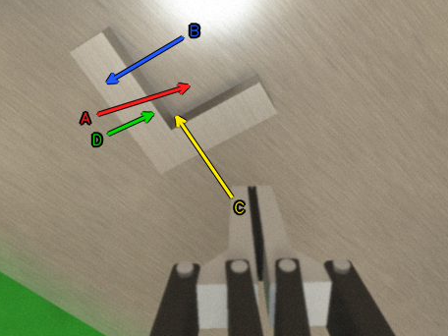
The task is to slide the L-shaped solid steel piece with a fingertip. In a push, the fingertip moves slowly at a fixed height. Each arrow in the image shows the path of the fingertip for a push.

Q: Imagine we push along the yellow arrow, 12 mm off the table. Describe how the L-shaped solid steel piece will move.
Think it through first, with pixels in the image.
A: The push goes from (231, 196) to (176, 117).
In the image, it goes mostly up.
The center of mass is at (171, 108).
The push's line passes through the center of mass.
Pushing up, through the center of mass, slides it with almost no turn.
Answer: It slides along with almost no turn.
